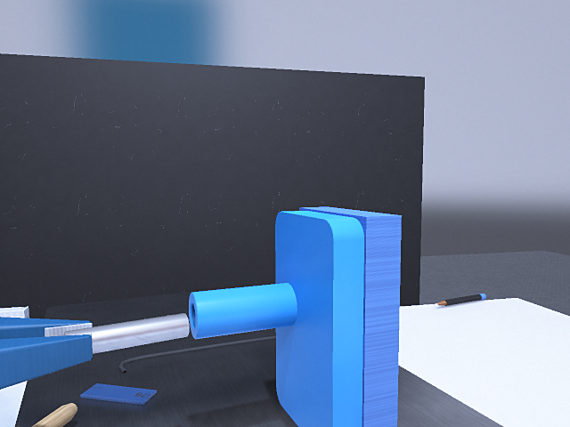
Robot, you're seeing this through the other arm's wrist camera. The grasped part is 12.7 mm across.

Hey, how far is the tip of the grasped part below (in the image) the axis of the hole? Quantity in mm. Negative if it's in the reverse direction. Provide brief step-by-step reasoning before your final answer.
Tip at (185, 324), hole at (192, 315)
Gap along the axis ≈ 4.3 mm
Pushed straight in, it lands at (193, 323)
Its miss has a component of 8.2 px toward the bottom of the picture
Scale that way ≈ 1.87 px/mm
Offset = 8.2 / 1.87 = 4.4 mm
Answer: 4.4
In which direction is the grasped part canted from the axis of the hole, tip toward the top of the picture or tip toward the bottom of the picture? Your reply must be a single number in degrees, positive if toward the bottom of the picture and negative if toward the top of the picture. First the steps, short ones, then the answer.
Tip at (185, 324)
30 mm back along its center line: (128, 334)
If it were straight, that would be at (126, 332)
The difference has a component of 2.2 px toward the bottom of the picture
At about 2.0 px/mm, that's 2.2 / 2.0 = 1.1 mm
Its back end leans asin(1.1 / 30) = 2° that way, so its tip points toward the top of the picture
Answer: -2
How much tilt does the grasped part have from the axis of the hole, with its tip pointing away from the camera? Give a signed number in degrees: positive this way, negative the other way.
9
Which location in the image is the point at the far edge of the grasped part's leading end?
(181, 325)
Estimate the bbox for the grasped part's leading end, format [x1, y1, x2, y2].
[181, 313, 189, 336]
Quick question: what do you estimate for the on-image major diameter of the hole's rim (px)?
25 px
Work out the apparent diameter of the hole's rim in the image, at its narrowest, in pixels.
5 px
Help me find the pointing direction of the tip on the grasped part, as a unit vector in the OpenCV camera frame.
[0.85, -0.04, 0.53]
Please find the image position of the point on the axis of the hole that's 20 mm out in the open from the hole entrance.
(155, 320)
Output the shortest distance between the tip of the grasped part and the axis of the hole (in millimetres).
4.4 mm
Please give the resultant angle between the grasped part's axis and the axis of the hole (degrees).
9°
